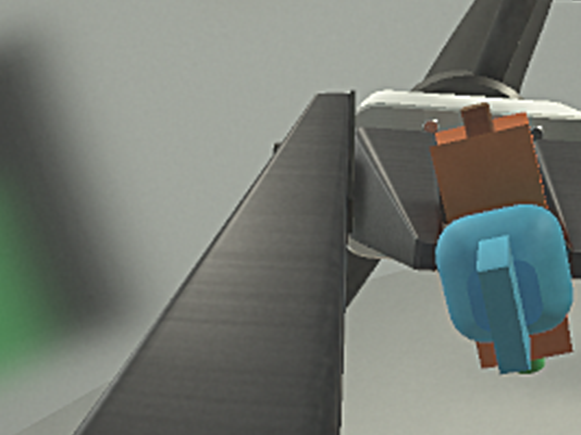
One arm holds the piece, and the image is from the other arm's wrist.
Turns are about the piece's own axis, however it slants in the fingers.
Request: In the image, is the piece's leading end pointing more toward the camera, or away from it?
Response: toward
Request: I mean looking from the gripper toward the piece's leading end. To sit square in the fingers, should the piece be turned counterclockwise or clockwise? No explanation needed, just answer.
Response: counterclockwise
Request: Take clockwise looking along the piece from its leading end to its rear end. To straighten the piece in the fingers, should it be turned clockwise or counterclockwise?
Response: clockwise
